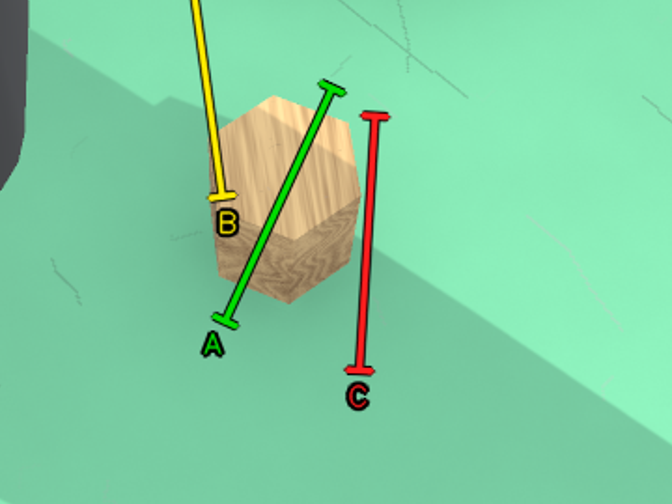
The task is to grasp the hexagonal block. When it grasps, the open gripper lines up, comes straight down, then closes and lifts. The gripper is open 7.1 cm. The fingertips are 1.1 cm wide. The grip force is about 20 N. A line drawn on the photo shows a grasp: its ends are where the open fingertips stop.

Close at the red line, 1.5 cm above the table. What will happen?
A finger catches its edge, and pushes it aside.
